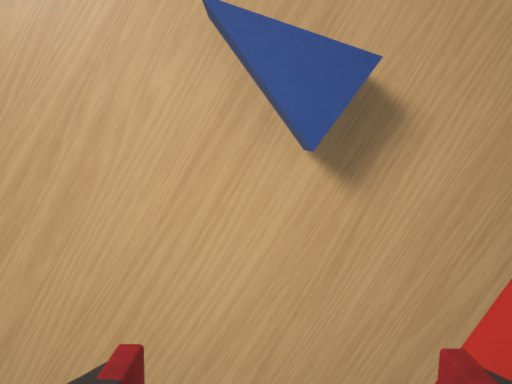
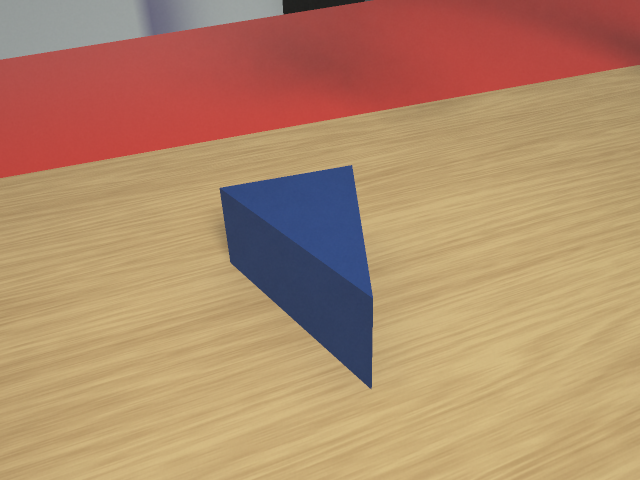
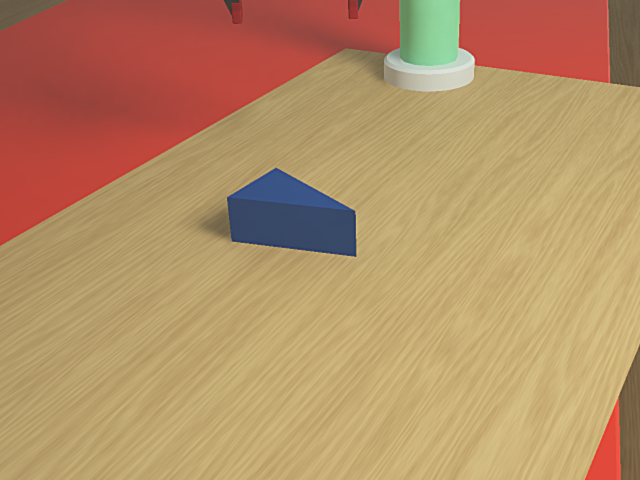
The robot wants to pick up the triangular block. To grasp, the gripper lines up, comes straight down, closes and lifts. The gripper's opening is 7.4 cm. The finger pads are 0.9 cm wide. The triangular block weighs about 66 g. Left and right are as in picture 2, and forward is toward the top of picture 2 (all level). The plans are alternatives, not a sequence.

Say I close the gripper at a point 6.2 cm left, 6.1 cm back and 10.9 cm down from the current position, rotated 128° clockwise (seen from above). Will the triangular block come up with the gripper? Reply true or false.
true

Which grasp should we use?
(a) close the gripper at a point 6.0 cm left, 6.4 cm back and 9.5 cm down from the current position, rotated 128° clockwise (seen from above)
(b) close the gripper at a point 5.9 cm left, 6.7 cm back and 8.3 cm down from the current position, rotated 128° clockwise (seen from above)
(a)

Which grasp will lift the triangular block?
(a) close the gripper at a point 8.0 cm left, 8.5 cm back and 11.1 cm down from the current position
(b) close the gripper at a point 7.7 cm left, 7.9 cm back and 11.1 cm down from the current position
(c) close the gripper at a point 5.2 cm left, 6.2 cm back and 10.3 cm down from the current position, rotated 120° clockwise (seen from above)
(c)

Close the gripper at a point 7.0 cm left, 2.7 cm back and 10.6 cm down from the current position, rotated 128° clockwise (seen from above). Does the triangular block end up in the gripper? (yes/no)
no

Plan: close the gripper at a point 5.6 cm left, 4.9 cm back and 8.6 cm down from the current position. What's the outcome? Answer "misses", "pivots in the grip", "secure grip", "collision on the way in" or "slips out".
misses
